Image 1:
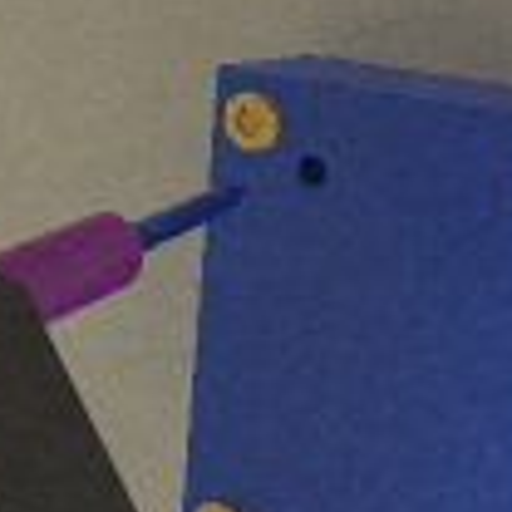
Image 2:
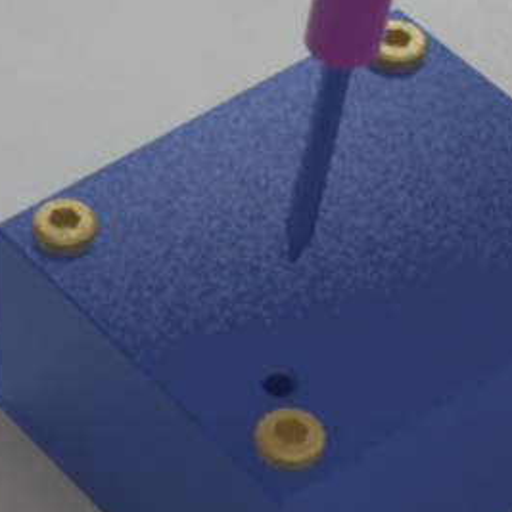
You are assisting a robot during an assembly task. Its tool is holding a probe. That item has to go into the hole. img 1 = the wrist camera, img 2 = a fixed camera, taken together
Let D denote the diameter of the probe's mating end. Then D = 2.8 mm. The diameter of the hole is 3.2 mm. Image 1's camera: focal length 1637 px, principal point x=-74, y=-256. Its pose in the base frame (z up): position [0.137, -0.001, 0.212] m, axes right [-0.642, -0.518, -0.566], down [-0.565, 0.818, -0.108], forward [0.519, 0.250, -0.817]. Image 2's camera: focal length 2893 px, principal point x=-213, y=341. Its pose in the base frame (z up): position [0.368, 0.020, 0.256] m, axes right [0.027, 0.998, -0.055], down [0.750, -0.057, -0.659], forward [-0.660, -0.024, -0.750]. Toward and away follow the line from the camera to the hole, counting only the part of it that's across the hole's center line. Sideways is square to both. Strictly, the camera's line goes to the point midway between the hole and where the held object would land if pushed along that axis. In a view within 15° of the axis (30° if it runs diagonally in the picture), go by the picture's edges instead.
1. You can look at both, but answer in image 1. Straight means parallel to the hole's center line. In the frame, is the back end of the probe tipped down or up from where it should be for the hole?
down
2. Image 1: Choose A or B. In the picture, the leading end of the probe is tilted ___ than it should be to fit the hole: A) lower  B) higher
B
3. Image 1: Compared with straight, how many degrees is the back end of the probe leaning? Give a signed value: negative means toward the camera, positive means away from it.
+3°
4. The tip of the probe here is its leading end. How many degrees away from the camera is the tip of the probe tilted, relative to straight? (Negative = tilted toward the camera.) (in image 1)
-3°
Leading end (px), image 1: x=245, y=189
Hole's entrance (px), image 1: x=309, y=171
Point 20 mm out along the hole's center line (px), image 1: x=237, y=191
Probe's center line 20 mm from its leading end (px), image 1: x=153, y=230
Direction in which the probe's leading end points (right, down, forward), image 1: [0.59, 0.02, 0.80]
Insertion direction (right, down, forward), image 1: [0.57, 0.11, 0.82]
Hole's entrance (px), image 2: x=278, y=381
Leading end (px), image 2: x=292, y=261
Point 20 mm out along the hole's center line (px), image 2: x=293, y=248
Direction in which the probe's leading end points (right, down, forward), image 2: [-0.03, 0.68, 0.73]
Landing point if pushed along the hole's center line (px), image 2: x=279, y=381
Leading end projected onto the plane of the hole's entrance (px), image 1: x=309, y=171
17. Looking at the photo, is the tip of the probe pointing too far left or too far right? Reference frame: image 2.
It's pointing too far left.
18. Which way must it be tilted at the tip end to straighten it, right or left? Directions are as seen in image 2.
right
